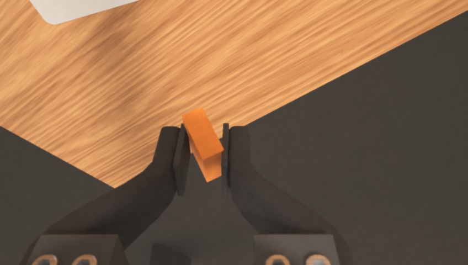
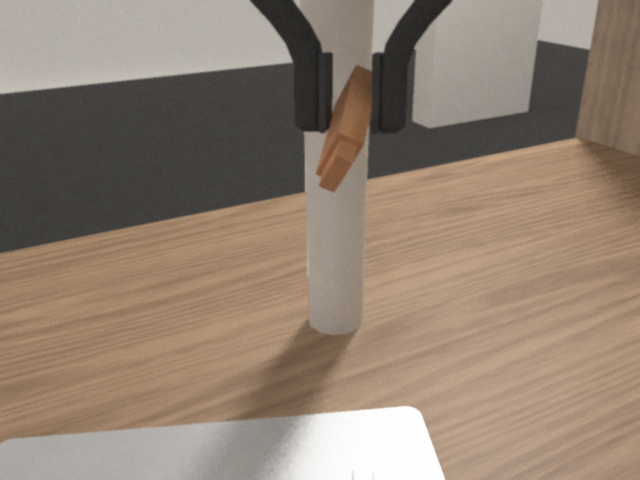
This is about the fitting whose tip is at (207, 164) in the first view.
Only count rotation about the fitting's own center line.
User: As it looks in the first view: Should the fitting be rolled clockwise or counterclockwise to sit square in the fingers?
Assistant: clockwise
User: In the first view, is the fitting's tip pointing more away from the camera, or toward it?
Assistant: away
